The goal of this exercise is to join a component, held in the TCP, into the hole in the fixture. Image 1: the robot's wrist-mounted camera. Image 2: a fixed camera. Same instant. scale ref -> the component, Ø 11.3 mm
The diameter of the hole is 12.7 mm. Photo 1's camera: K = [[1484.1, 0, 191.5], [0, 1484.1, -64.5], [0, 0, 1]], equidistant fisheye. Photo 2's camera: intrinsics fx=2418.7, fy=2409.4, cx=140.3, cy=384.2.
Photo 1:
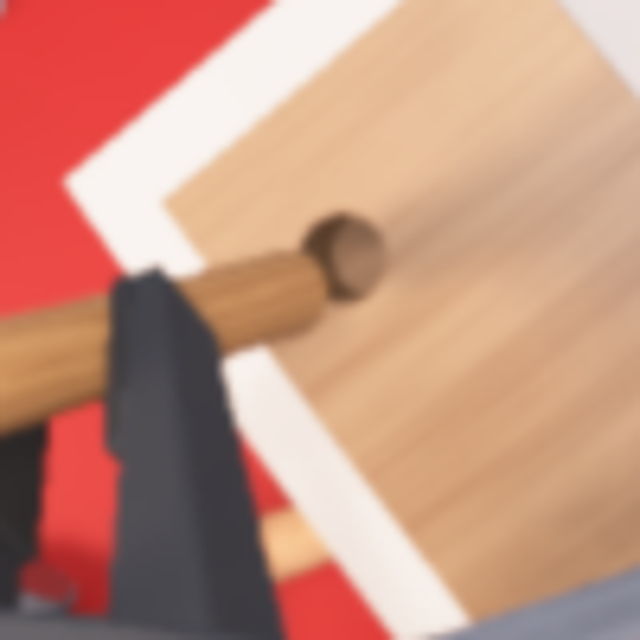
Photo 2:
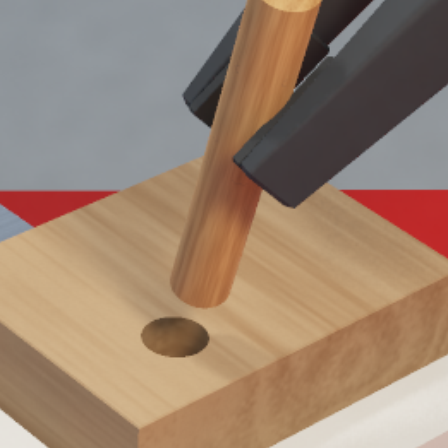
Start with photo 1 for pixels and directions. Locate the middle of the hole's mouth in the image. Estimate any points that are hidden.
[342, 258]
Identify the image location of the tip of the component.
[296, 290]
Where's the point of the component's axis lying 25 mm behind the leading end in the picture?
[178, 325]
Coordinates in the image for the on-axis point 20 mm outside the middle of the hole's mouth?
[302, 265]
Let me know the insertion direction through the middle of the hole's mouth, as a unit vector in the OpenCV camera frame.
[0.34, 0.17, 0.92]
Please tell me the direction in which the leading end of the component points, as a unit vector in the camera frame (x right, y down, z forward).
[0.59, 0.03, 0.80]
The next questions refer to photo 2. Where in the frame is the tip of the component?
[198, 289]
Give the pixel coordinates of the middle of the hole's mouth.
[175, 336]
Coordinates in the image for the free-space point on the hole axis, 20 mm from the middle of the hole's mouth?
[180, 248]
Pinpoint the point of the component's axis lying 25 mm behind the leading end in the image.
[224, 201]
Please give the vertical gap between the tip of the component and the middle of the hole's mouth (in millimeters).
13
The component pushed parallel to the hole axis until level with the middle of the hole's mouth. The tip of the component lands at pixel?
[195, 346]
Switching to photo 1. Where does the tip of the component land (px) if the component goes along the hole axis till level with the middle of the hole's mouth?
[322, 284]
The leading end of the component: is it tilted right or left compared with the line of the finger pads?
Right
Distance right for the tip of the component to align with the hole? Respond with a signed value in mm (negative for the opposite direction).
3
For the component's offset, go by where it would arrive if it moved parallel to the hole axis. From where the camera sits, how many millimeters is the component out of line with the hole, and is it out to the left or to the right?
3 mm, to the left
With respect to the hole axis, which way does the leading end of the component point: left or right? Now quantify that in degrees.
17° right
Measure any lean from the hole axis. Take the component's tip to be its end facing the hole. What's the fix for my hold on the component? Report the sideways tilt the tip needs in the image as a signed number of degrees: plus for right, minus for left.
-17°
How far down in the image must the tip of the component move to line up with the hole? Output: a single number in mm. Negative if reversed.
-4
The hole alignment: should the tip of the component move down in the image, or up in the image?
Up
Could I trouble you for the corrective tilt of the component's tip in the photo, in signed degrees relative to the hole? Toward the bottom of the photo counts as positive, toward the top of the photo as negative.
+6°
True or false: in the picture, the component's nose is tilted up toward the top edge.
True
